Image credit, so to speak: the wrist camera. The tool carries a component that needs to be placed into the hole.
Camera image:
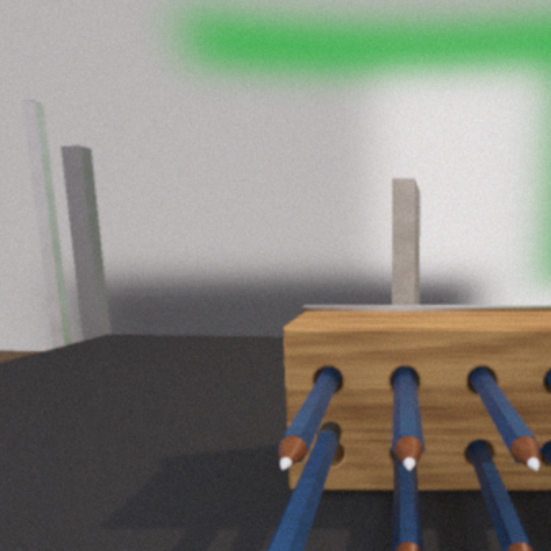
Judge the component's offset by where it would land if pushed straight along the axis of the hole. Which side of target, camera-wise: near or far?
Near.
